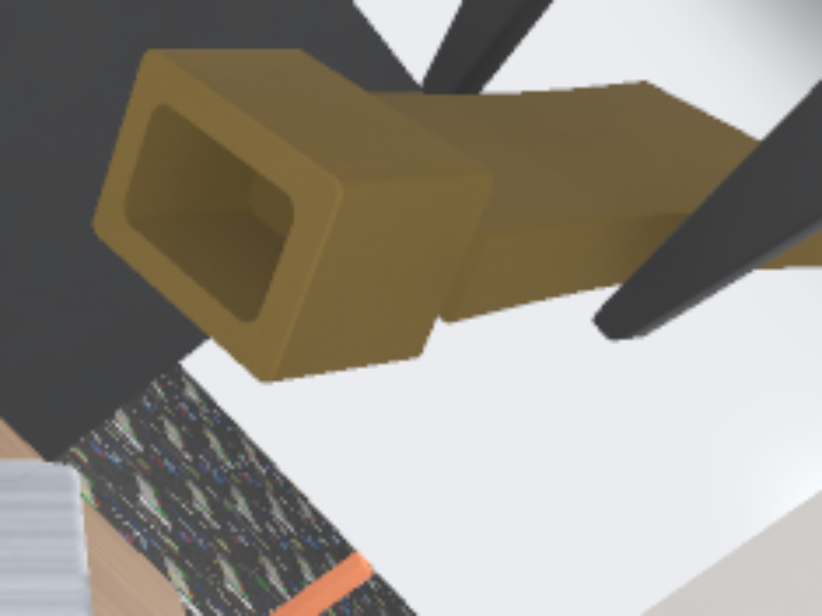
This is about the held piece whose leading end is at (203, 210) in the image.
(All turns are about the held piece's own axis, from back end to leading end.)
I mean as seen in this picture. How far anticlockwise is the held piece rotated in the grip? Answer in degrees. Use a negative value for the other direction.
16

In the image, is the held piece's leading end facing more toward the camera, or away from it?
toward
